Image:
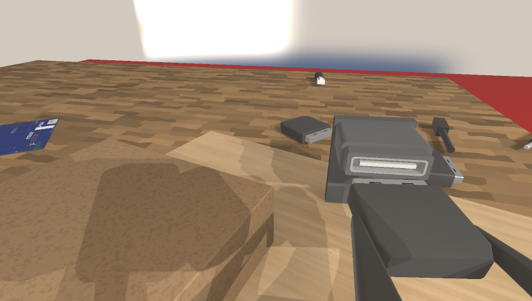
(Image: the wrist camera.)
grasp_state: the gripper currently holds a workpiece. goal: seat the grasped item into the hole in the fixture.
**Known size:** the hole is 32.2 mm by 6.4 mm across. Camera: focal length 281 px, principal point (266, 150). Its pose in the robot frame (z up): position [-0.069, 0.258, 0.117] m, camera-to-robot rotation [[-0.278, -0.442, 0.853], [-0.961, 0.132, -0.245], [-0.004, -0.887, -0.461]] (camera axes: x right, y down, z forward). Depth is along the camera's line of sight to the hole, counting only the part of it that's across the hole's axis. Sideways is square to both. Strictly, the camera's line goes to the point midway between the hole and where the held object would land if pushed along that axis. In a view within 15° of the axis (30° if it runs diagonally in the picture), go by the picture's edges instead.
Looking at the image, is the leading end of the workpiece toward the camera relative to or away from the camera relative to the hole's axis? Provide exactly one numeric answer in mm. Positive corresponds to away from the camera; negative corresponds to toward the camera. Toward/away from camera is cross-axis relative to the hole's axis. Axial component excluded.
3
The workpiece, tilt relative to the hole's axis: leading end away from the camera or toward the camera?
toward
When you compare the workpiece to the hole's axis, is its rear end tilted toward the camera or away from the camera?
away
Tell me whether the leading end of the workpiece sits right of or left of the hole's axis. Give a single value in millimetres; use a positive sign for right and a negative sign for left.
-4
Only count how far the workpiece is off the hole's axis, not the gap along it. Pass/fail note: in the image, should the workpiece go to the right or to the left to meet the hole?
To the right
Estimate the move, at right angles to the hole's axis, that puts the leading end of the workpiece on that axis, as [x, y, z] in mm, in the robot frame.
[-0.8, -1.8, 4.2]
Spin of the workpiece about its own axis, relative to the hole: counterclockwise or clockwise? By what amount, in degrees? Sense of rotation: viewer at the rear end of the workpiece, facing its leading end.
clockwise, 2°
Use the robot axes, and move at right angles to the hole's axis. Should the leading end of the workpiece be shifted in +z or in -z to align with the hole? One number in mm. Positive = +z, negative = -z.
4
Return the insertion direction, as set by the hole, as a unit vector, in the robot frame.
[0.92, -0.40, 0.00]
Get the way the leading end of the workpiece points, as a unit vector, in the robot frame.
[0.96, -0.28, 0.04]
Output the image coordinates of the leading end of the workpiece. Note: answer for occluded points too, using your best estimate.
(387, 184)
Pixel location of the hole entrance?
(388, 166)
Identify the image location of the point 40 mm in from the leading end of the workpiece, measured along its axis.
(432, 259)
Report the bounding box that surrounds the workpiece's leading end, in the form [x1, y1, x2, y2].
[350, 177, 424, 191]
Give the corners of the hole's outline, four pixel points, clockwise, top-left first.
(353, 158), (426, 162), (422, 174), (352, 170)
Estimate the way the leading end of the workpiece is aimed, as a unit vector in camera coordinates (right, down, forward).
[0.01, -0.50, 0.87]
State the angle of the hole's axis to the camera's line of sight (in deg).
34°
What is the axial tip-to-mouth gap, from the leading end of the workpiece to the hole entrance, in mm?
9 mm
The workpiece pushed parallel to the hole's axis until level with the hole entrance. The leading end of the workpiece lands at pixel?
(382, 173)
